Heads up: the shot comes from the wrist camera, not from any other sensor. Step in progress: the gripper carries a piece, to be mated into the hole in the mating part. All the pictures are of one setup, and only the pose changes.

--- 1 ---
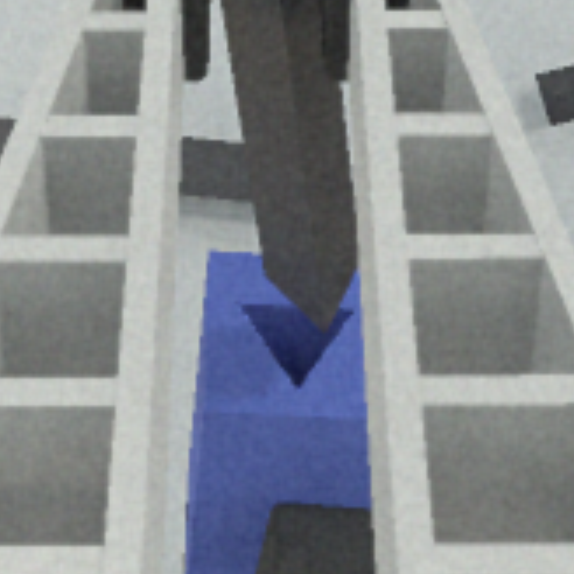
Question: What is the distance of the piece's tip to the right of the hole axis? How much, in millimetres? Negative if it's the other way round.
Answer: 1.2
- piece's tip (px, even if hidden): (317, 293)
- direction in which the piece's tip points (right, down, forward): [0.11, 0.81, 0.58]
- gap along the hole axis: 6.3 mm

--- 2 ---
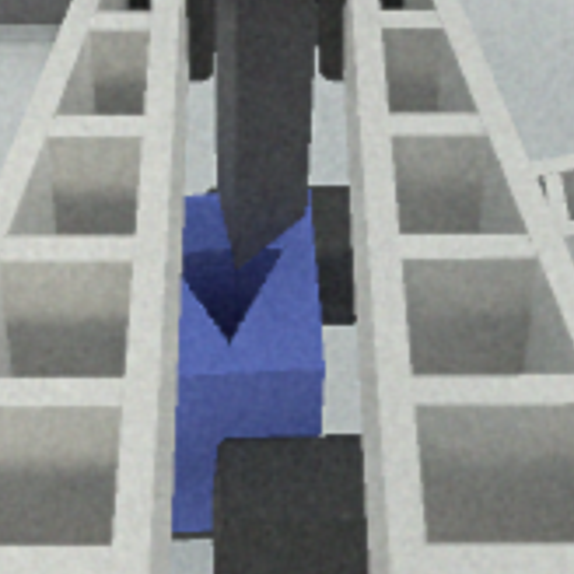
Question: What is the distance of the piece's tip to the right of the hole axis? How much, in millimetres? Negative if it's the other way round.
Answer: 2.1
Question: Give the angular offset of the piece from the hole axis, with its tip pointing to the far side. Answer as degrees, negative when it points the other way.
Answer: 0.1
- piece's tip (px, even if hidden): (252, 227)
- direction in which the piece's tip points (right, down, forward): [-0.01, 0.68, 0.74]
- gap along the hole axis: 0.9 mm

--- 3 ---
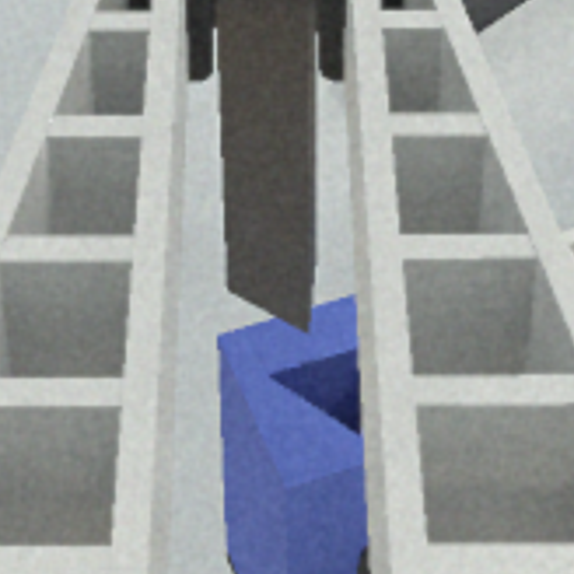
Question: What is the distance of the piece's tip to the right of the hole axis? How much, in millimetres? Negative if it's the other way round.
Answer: -3.8
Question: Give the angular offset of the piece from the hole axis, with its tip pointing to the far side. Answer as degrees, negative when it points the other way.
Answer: -0.3
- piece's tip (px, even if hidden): (284, 298)
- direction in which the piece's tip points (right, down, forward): [0.02, 0.82, 0.57]
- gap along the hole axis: 11.3 mm

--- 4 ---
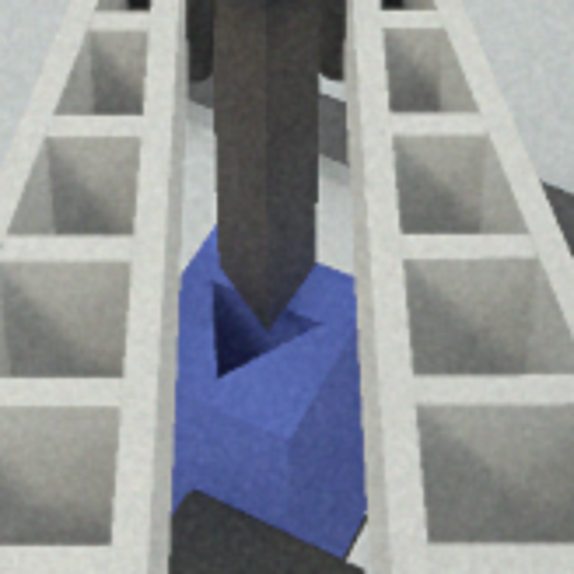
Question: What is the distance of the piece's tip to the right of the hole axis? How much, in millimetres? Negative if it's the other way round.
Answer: 1.3
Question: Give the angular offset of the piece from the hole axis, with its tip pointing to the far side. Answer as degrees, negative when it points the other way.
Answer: 0.0
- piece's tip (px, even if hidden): (267, 291)
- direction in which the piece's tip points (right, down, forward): [0.01, 0.81, 0.59]
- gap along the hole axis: 1.3 mm
